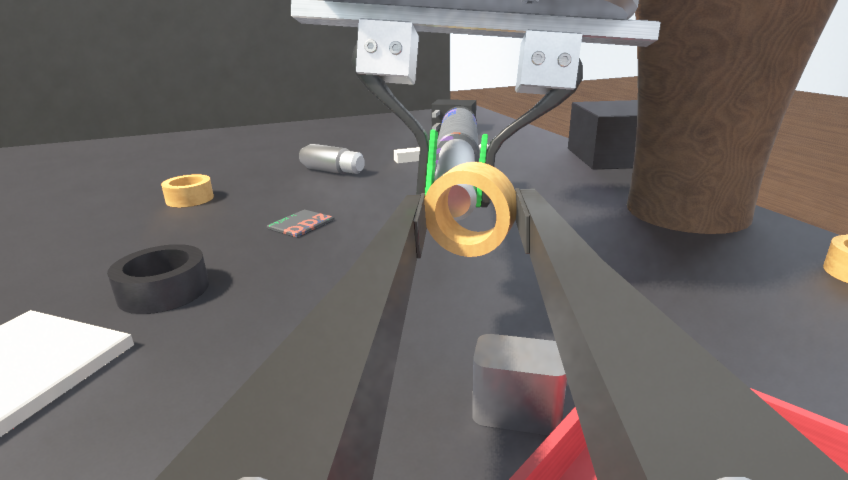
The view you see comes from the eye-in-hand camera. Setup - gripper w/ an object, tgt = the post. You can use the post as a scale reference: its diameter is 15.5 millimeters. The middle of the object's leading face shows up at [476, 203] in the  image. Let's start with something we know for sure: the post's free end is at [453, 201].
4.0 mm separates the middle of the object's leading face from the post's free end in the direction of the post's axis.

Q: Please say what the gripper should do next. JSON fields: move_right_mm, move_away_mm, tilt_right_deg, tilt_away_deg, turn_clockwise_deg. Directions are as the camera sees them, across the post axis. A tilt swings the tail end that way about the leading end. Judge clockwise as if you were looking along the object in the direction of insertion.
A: {"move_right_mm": -7.4, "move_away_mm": 0.6, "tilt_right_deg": 17, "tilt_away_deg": 1, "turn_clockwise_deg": 0}
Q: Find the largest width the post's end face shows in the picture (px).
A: 35 px
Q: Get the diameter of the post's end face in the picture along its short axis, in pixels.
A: 33 px
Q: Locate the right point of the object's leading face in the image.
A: [518, 207]
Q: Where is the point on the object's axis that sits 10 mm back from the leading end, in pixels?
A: [467, 213]
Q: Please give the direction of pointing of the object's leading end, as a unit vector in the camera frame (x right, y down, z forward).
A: [0.36, -0.35, 0.86]
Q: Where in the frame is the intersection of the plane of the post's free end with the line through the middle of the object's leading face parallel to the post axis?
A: [475, 199]
